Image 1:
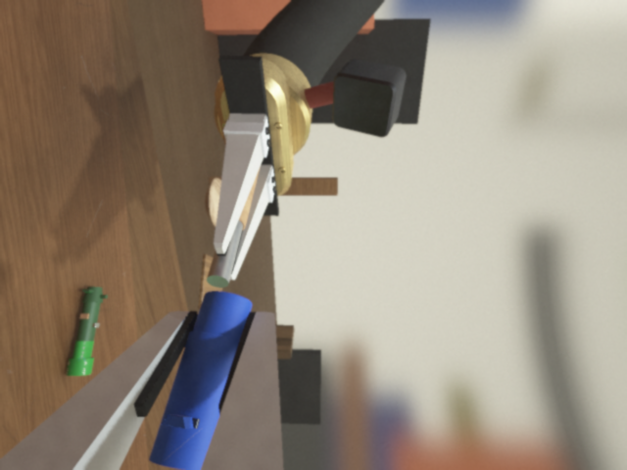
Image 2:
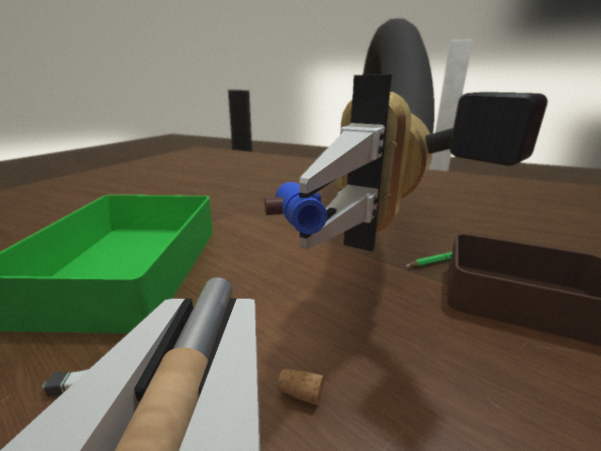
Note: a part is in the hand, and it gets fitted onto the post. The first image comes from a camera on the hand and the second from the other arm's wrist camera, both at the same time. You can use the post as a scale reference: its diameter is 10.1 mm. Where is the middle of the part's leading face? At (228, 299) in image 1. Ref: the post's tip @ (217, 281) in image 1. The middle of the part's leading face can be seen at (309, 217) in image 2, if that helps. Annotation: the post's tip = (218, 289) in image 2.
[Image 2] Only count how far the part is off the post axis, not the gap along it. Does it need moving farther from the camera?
Yes.
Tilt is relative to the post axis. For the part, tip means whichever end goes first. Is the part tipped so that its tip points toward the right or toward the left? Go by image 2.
Its tip points toward the right.
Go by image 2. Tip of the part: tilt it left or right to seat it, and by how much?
Left by 11°
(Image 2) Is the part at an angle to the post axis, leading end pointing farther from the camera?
no
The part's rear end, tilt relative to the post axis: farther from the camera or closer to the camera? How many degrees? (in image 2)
farther, 9°
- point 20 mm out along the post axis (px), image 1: (206, 322)
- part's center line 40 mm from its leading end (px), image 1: (189, 441)
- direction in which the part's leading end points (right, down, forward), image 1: [0.15, -0.87, 0.47]
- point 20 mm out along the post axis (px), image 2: (229, 263)
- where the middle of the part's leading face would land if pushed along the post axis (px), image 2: (312, 245)
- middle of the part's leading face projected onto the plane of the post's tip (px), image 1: (244, 234)
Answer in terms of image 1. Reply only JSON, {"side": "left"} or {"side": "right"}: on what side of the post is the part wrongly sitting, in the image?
{"side": "right"}
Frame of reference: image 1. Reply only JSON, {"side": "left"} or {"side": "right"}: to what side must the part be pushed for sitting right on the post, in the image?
{"side": "left"}
